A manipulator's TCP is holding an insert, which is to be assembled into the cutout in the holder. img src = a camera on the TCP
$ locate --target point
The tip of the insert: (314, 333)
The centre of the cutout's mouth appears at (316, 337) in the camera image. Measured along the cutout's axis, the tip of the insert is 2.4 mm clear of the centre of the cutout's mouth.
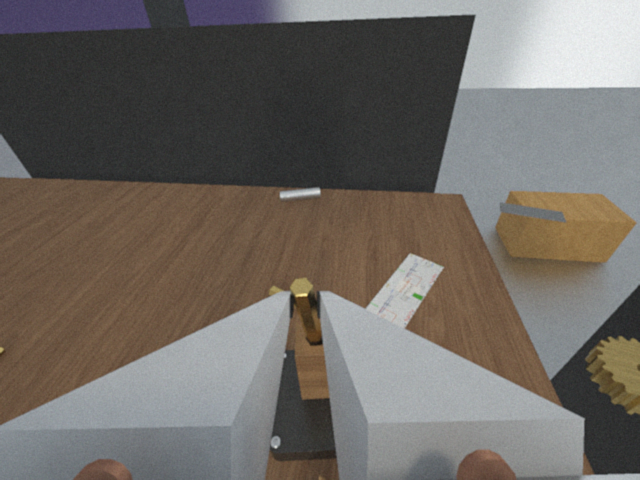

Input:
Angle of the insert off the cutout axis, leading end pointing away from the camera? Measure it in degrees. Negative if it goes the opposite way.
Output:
9

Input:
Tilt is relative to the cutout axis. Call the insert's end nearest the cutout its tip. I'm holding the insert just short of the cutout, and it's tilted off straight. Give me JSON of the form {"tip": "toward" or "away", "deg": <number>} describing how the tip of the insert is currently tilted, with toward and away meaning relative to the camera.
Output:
{"tip": "away", "deg": 9}
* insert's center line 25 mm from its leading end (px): (308, 313)

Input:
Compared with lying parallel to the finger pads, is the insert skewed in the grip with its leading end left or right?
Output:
right
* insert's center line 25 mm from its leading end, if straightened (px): (312, 307)

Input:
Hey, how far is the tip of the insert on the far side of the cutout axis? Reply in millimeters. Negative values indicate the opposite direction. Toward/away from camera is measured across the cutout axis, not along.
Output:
0.6

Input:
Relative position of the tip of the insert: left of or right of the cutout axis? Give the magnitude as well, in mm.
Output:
0.7 mm left

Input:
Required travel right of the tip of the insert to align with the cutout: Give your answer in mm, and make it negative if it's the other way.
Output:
0.7
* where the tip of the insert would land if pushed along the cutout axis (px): (314, 336)
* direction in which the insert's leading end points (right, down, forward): [0.11, 0.67, 0.74]
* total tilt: 10°
